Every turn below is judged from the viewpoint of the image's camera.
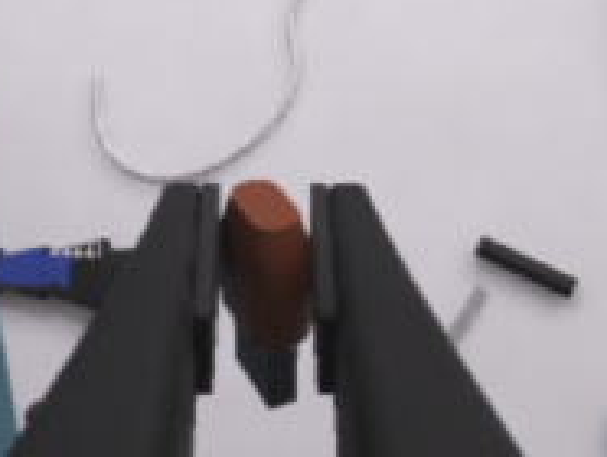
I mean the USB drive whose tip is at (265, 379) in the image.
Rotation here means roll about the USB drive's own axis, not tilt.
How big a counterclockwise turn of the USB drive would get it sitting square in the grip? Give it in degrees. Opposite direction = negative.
-26
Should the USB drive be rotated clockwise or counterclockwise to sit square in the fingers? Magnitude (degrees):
clockwise, 26°
